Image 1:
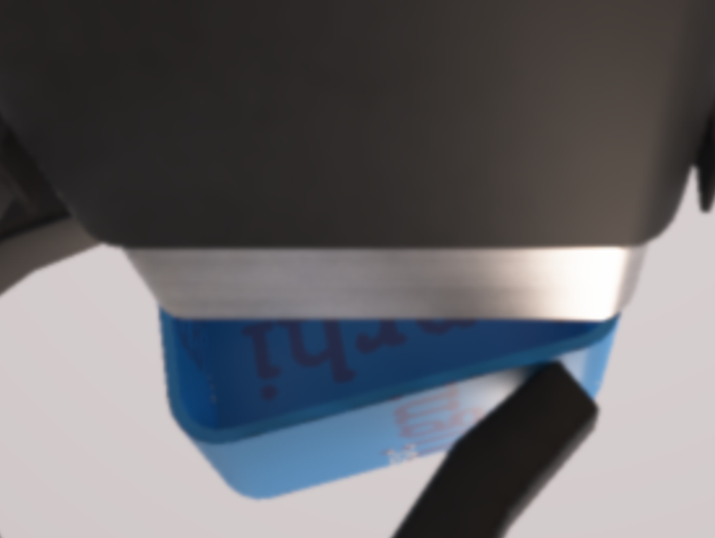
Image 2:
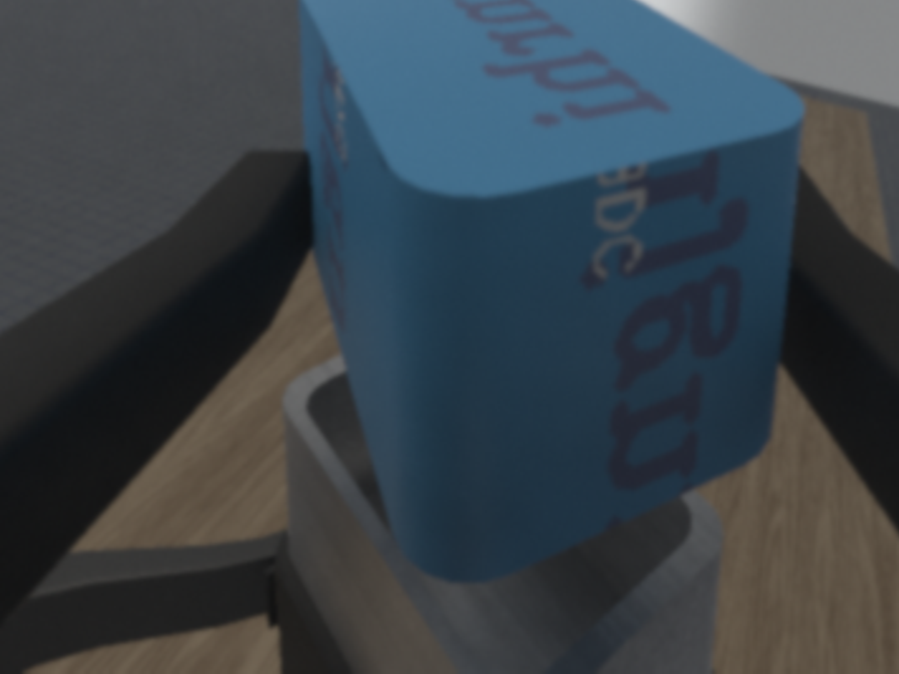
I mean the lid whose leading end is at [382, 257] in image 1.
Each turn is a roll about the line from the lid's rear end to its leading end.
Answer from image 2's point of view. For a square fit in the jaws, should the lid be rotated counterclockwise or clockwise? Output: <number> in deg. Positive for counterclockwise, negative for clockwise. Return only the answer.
-25
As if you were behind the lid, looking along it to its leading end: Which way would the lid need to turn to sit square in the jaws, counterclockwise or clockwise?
Clockwise
